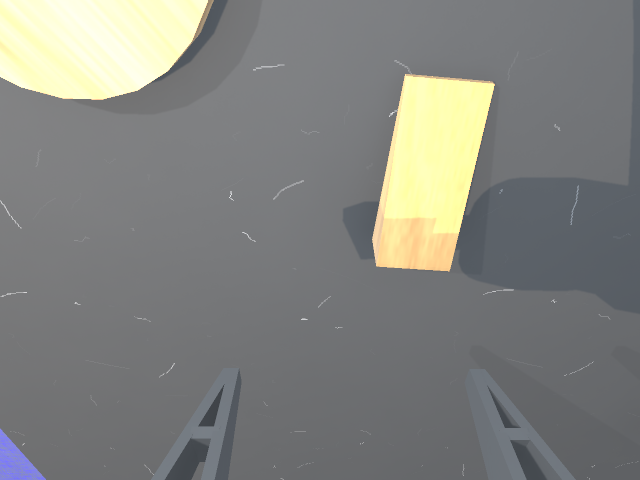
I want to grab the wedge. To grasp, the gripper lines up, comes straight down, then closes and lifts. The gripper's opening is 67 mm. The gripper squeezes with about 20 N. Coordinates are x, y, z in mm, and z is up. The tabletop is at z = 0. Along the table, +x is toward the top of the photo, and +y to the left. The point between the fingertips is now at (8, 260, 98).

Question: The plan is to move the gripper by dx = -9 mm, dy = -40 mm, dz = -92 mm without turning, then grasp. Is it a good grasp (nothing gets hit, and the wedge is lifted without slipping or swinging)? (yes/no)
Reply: yes

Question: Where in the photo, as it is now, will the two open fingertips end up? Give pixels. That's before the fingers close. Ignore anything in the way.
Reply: (354, 220) and (494, 221)

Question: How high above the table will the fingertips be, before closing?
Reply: 6 mm

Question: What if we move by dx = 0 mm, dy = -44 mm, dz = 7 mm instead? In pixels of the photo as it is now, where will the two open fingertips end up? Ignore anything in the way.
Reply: (392, 397) and (630, 398)

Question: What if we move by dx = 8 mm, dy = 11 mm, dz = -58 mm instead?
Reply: (232, 235) and (402, 236)
